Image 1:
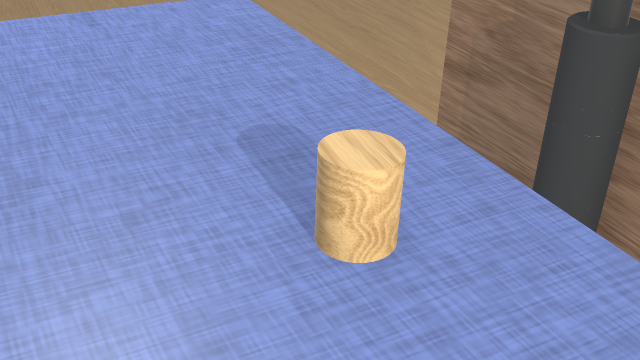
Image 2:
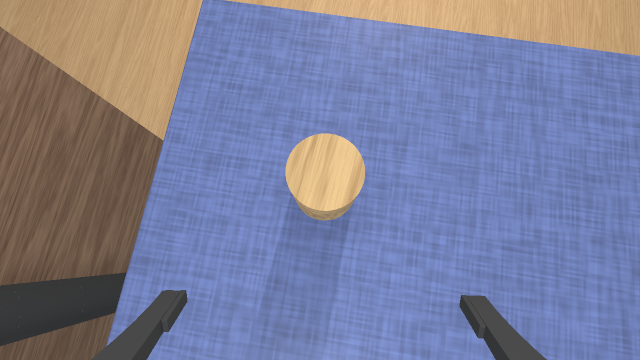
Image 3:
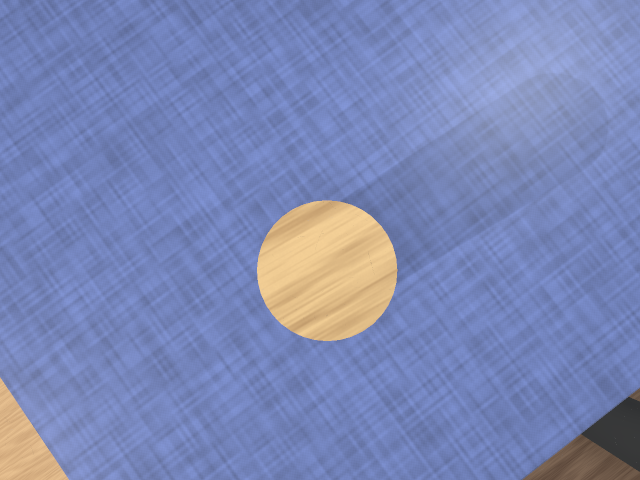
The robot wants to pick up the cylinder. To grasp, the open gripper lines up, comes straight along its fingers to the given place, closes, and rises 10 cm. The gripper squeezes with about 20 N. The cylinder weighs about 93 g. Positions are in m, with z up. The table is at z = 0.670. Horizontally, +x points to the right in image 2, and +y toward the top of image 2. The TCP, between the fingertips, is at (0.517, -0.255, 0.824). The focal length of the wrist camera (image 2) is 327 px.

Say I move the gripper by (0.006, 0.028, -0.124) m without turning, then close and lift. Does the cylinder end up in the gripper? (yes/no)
no

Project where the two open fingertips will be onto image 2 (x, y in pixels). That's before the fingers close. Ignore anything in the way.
(264, 236) and (397, 238)

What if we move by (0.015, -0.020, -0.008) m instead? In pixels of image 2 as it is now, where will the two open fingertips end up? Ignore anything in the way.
(230, 345) and (495, 351)

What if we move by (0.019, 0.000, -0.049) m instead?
(262, 283) and (458, 286)

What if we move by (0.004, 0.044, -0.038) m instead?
(232, 195) and (429, 198)

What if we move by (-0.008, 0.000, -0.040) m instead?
(204, 284) and (410, 288)

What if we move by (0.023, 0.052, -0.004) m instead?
(256, 163) and (499, 166)

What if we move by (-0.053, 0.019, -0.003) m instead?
(62, 244) and (317, 248)
